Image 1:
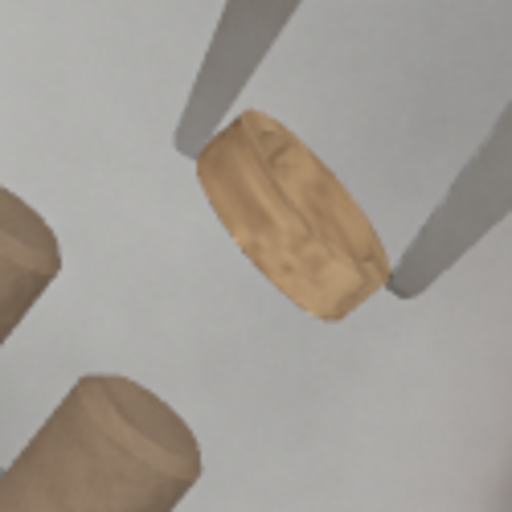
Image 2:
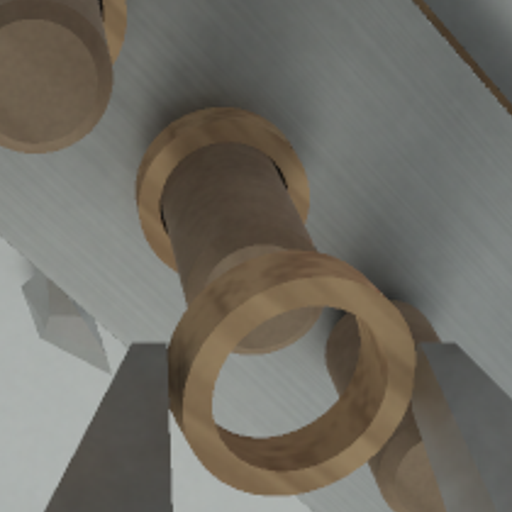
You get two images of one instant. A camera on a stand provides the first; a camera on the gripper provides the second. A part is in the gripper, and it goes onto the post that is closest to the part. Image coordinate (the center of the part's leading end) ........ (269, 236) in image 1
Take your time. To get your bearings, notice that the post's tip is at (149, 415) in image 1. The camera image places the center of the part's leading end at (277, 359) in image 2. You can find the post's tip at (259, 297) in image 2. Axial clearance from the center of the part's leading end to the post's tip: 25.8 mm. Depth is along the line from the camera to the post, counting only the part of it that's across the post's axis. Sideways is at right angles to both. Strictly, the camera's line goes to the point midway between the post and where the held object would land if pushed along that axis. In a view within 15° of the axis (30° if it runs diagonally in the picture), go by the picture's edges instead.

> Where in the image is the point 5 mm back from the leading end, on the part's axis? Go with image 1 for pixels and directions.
(300, 210)
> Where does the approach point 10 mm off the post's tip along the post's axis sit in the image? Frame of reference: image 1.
(199, 354)
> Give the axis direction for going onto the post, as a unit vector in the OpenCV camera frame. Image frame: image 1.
[-0.56, 0.70, 0.44]
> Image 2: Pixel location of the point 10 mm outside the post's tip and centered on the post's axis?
(271, 331)
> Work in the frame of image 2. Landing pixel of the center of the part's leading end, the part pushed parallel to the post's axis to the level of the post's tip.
(244, 268)
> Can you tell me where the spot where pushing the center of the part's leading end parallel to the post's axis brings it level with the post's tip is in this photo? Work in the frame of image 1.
(140, 394)
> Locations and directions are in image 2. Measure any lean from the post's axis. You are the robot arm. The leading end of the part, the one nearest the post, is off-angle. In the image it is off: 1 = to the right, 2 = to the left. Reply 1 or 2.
2
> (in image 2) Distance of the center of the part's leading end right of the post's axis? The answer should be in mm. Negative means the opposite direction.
-1
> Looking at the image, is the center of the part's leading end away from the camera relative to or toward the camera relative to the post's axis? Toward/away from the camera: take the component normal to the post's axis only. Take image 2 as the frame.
Toward
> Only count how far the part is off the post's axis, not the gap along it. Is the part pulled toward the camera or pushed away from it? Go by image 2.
pulled
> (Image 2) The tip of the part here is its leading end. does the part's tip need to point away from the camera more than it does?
yes
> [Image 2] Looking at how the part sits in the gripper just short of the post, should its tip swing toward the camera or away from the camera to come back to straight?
Its tip should swing 4° away from the camera.
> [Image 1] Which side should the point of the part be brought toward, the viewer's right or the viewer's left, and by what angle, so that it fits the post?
The viewer's right, 11°
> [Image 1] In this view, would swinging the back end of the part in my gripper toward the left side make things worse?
No
